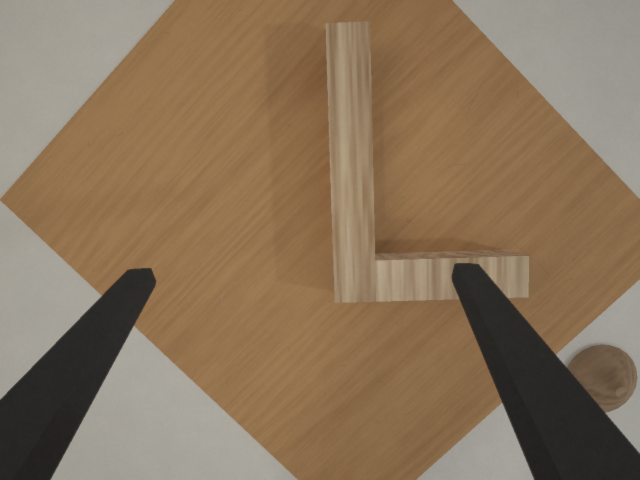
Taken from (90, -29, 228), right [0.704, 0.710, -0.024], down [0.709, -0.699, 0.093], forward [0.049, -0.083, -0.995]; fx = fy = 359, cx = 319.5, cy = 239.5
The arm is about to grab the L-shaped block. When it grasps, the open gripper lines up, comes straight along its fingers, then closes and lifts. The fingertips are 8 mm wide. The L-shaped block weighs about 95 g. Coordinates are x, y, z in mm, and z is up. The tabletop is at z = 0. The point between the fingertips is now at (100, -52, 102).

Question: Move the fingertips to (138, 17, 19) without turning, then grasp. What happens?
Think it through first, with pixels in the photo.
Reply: Open fingertips: (351, 211) and (538, 207)
Their height above the table: 19 mm
Way in: a finger hits the L-shaped block at (343, 227).
Answer: A finger hits the L-shaped block on the way in.

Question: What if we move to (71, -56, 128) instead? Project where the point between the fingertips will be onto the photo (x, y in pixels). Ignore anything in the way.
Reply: (213, 228)

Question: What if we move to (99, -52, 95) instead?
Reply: (302, 268)

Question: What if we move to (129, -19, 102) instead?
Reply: (426, 265)

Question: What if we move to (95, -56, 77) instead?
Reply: (290, 260)
